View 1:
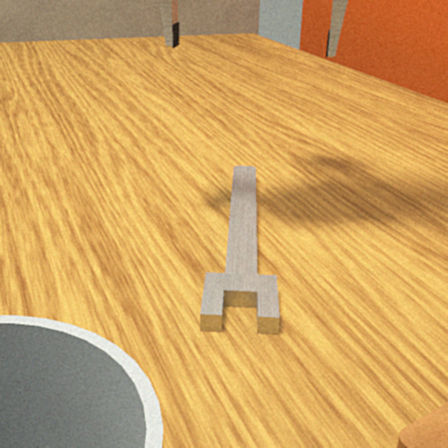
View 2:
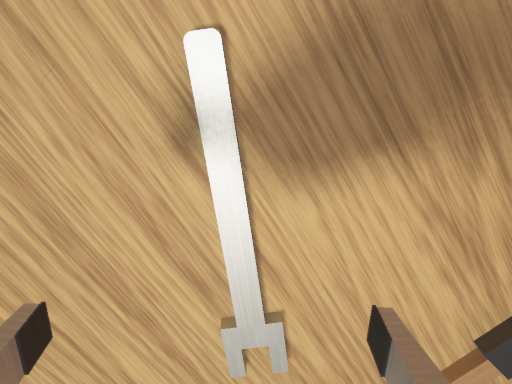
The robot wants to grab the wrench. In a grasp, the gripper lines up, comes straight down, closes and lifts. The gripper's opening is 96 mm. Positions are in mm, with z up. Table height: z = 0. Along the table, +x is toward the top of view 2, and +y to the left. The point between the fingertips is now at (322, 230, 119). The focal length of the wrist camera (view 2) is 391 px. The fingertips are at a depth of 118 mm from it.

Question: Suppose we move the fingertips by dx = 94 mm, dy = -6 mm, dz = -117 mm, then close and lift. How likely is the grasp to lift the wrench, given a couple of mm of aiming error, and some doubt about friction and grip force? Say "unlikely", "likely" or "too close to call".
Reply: unlikely

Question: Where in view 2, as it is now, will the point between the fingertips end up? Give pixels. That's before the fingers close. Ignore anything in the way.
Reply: (235, 5)

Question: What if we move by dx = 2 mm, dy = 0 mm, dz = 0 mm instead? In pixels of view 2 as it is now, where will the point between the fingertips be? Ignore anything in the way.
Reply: (210, 314)
